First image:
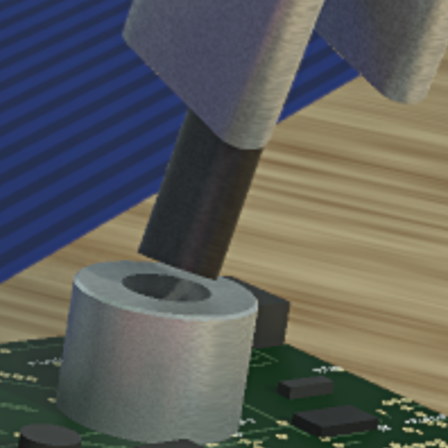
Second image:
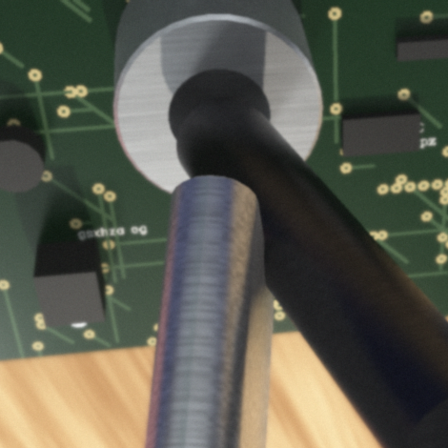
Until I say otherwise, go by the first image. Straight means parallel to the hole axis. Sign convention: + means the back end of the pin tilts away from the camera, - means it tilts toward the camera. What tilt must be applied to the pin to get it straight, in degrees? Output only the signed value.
-13

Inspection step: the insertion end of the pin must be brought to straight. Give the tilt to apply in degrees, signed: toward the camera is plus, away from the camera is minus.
-13°

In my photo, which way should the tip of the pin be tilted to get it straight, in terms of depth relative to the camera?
Away from the camera

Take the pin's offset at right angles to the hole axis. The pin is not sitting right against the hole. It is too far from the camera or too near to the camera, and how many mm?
Too near to the camera, by 1 mm.

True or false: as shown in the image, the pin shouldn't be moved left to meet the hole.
False

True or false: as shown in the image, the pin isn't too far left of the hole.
True

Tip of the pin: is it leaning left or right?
Left.

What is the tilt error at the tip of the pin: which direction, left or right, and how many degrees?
Left, 11°
